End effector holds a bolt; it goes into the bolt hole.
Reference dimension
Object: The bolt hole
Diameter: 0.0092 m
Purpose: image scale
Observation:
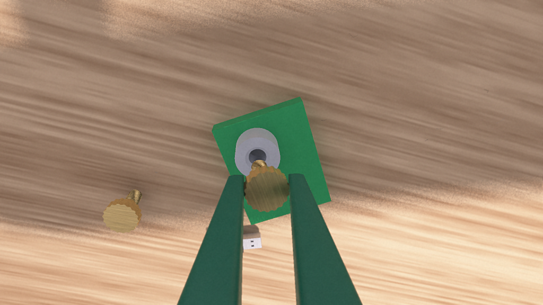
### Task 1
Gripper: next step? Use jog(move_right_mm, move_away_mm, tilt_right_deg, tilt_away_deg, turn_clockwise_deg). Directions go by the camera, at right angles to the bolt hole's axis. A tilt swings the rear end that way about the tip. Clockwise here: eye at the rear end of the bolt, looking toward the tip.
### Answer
jog(-0.5, 0.0, -6, 1, 0)
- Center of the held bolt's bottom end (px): (259, 166)
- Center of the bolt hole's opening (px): (257, 158)
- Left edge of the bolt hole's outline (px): (248, 159)
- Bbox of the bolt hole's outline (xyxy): [248, 150, 266, 166]
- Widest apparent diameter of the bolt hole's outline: 18 px
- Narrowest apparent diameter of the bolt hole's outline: 16 px
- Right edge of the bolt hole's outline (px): (266, 158)
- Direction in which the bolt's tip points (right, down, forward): [-0.16, -0.37, 0.92]
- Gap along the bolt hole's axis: 9.8 mm
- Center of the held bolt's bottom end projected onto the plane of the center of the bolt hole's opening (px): (258, 158)
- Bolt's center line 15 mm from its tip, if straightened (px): (259, 181)
